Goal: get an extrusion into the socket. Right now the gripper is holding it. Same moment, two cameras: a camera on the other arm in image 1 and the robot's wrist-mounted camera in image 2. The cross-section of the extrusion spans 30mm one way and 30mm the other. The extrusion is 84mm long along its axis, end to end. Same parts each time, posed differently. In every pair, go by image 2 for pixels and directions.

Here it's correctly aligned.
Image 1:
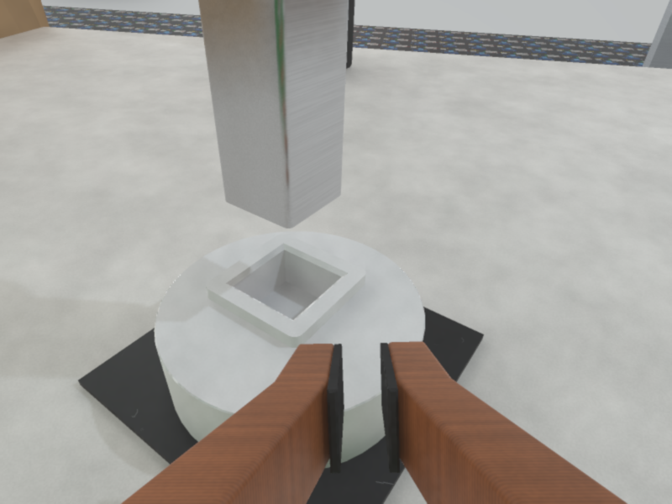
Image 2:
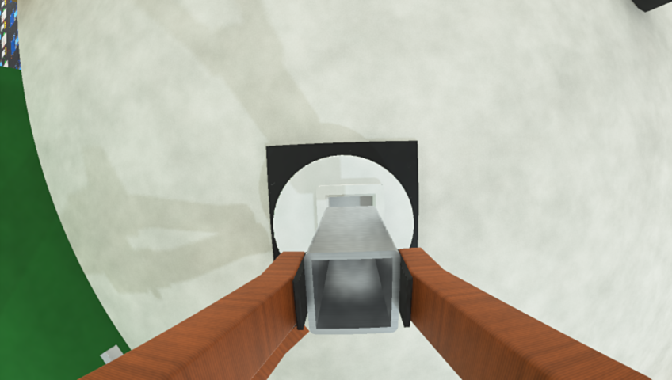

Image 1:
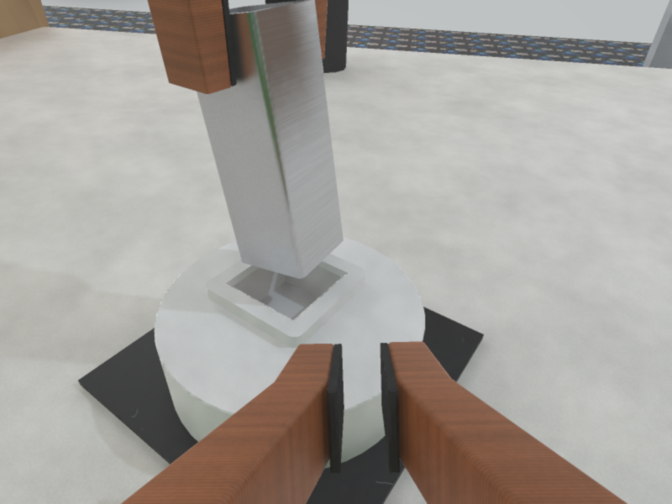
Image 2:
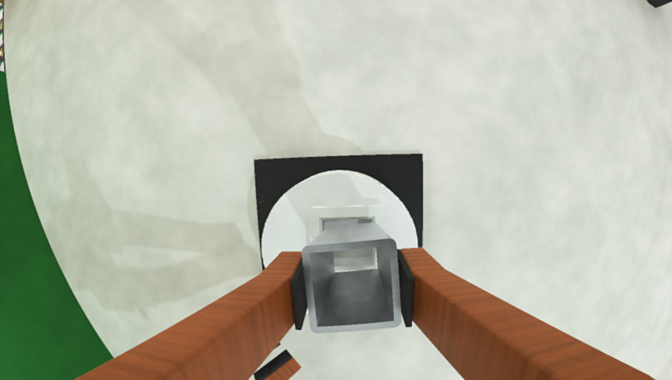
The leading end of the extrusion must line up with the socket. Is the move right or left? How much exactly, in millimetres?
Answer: left, 3.9 mm
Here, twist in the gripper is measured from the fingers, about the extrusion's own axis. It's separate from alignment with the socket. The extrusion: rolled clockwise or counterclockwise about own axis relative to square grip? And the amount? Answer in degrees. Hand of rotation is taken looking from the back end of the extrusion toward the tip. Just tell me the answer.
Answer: counterclockwise, 3.7 deg
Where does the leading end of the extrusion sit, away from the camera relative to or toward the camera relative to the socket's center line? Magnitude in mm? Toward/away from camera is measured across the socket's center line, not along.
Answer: toward, 0.1 mm

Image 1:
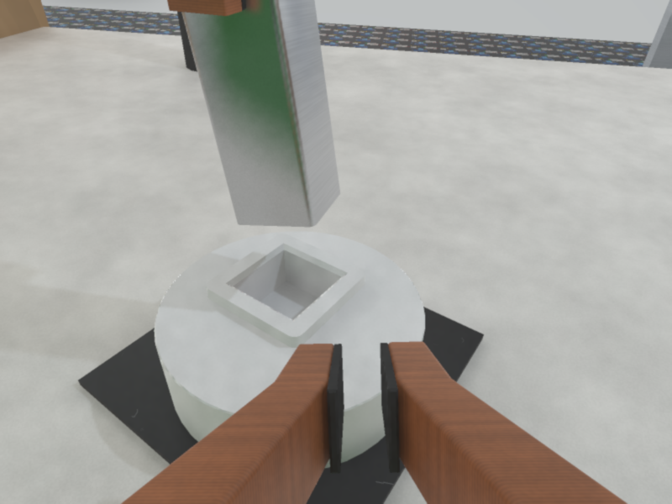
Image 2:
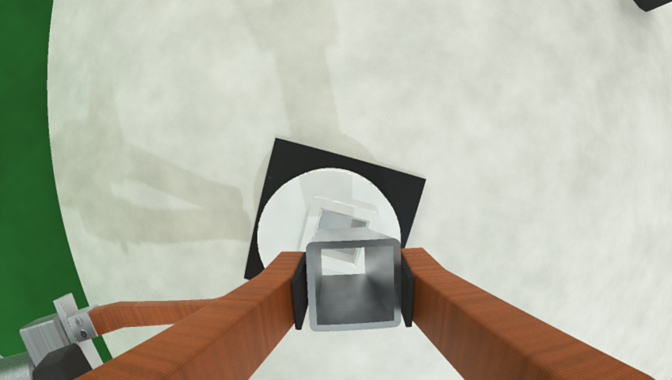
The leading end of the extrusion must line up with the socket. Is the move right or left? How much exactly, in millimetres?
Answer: left, 3.6 mm
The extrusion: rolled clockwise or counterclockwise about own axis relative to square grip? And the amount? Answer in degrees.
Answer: counterclockwise, 0.4 deg
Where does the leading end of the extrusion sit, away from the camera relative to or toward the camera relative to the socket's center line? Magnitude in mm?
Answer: away, 0.4 mm

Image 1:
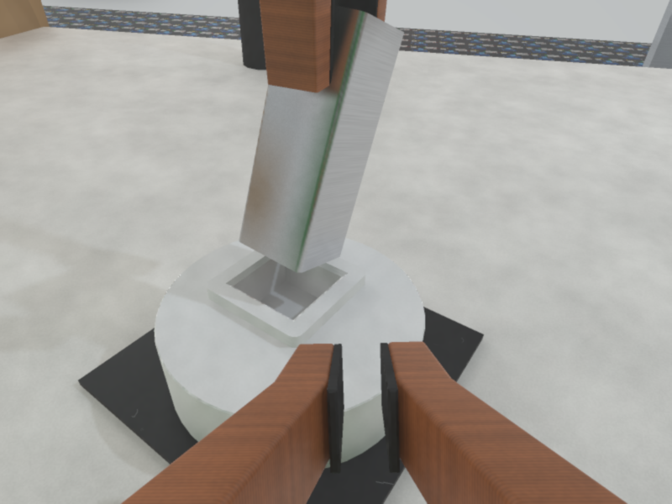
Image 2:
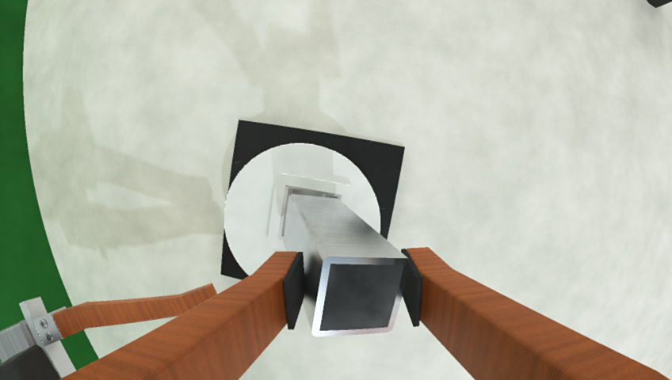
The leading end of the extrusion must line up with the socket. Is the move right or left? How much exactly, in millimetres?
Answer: left, 3.4 mm
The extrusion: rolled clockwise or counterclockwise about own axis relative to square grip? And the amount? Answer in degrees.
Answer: clockwise, 11.7 deg
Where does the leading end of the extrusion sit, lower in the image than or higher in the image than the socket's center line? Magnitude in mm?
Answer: higher, 0.1 mm

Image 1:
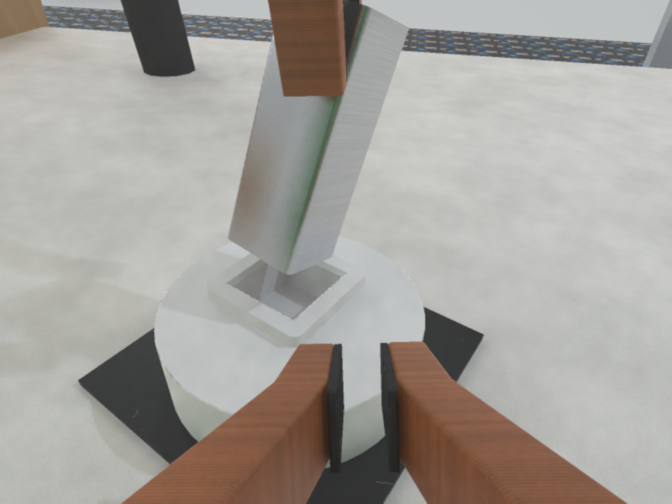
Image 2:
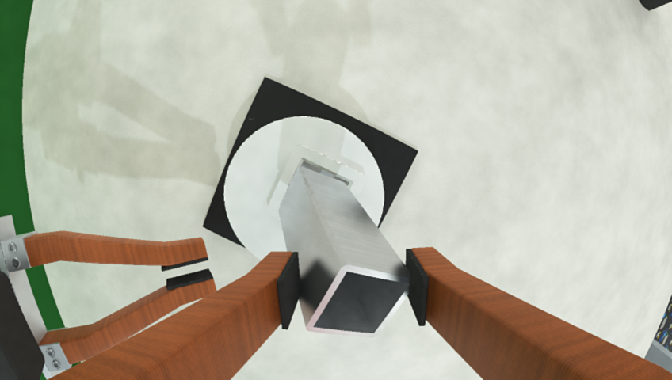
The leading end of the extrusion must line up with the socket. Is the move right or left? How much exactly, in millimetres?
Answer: right, 1.4 mm
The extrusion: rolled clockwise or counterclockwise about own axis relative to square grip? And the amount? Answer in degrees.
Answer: clockwise, 29.5 deg
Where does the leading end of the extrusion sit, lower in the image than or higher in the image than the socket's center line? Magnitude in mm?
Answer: higher, 1.5 mm
